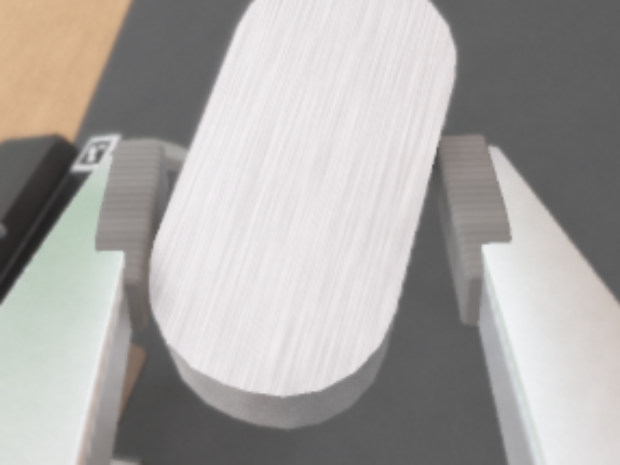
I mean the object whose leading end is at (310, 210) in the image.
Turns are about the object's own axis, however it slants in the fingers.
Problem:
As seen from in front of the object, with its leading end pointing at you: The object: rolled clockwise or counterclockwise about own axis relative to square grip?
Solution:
counterclockwise
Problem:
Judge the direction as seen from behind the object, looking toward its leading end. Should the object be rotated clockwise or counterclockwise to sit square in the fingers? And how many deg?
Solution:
counterclockwise, 18°
